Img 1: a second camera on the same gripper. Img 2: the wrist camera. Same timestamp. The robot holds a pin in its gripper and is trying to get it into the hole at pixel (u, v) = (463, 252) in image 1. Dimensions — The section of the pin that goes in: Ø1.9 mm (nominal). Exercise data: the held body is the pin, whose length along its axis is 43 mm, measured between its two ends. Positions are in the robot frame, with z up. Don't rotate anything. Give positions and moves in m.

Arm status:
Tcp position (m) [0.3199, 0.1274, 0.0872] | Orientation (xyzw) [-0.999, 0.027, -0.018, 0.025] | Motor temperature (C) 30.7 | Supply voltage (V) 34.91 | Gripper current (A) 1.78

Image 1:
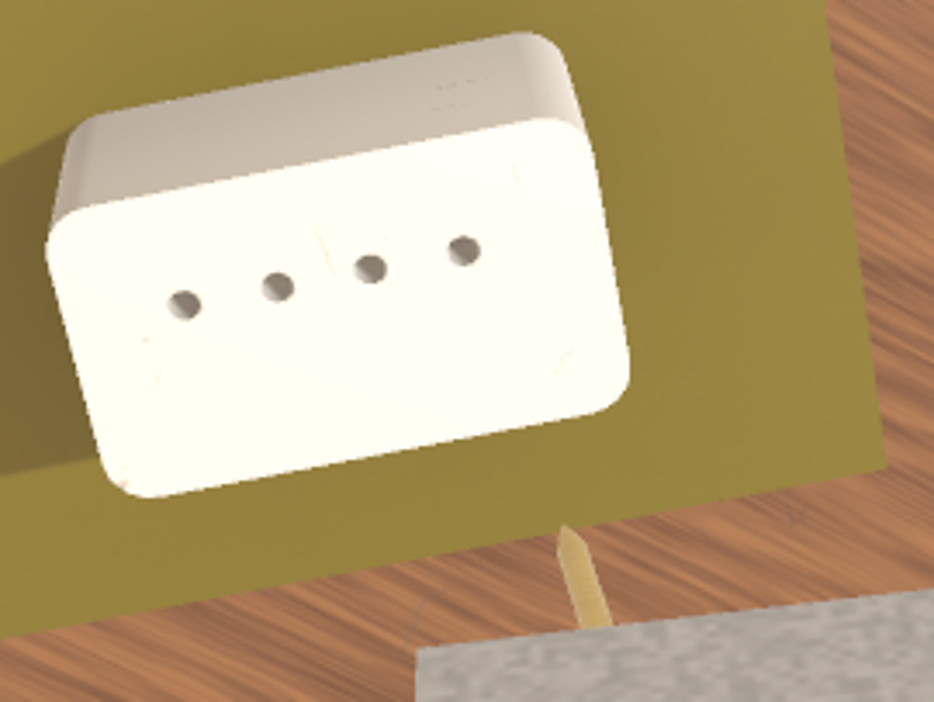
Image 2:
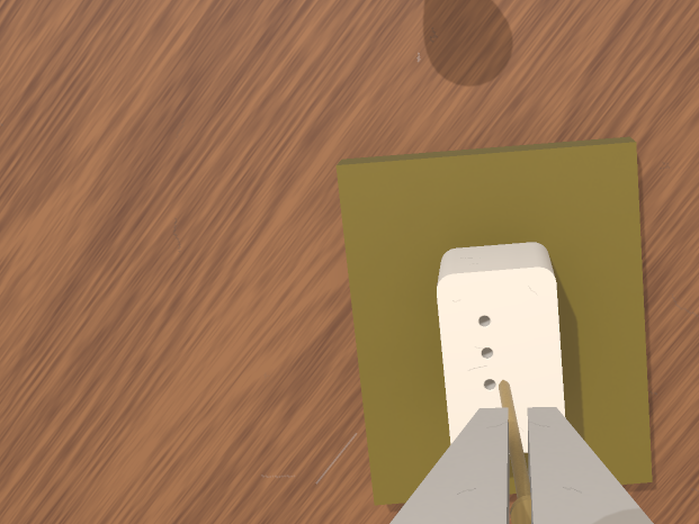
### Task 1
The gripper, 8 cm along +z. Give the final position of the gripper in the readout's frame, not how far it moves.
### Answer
[0.3199, 0.1274, 0.1672]

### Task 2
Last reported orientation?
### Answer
[-0.999, 0.027, -0.018, 0.025]
